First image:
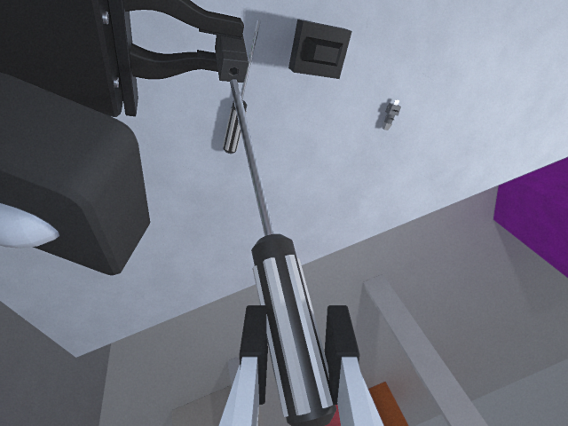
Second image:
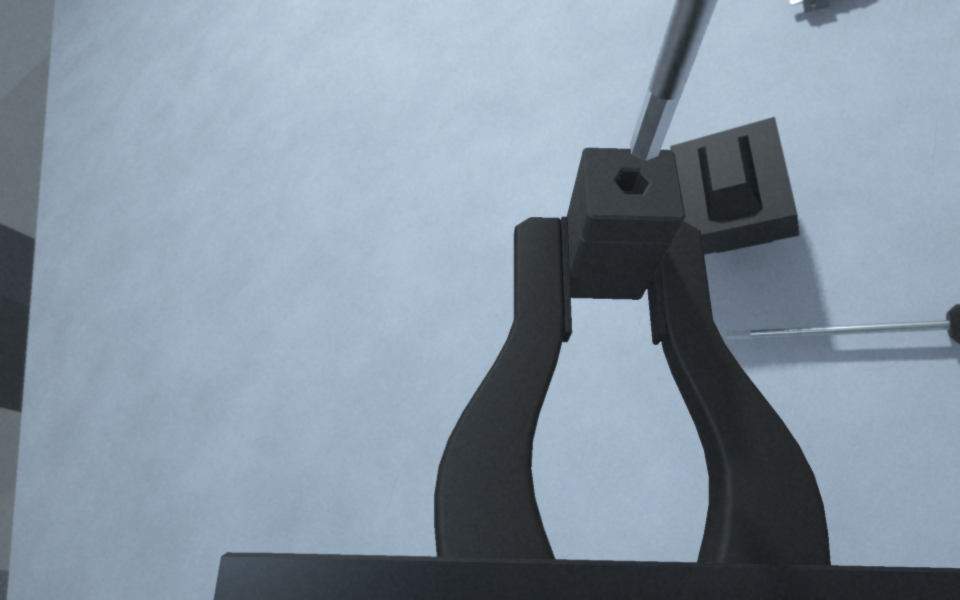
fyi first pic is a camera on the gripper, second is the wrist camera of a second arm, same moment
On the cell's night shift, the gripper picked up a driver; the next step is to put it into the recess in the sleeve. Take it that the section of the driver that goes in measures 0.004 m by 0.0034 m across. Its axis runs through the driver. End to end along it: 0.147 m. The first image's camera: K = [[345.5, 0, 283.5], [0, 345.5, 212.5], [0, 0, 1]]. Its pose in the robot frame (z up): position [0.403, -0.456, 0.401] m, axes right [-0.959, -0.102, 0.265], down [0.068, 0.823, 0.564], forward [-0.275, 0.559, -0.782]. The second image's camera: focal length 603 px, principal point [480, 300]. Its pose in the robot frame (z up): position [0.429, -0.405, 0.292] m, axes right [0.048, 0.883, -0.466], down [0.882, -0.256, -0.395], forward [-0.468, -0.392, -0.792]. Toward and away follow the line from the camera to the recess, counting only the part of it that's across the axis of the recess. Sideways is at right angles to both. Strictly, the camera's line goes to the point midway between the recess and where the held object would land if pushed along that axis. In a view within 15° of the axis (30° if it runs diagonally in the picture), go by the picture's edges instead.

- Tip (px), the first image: [233, 81]
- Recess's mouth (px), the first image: [233, 71]
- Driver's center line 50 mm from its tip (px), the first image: [253, 168]
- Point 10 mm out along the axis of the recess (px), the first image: [236, 86]
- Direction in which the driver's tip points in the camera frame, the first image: [-0.23, -0.89, 0.39]
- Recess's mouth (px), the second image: [633, 181]
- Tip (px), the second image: [643, 151]
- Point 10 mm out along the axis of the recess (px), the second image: [652, 130]
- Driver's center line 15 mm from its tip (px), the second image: [678, 50]
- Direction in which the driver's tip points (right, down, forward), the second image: [-0.02, 0.51, 0.86]
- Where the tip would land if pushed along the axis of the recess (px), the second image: [630, 187]
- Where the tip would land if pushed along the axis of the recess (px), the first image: [231, 70]
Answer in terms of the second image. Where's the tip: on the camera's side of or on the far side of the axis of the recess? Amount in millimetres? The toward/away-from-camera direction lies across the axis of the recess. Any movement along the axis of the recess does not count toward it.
Camera's side, 1 mm
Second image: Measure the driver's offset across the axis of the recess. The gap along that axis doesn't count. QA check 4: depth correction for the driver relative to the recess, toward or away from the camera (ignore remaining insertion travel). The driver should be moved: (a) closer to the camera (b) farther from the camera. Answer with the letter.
b
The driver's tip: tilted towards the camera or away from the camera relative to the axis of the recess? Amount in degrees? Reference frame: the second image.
Towards, 2.8°
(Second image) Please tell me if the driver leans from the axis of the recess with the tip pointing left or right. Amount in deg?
Right, 1.0°
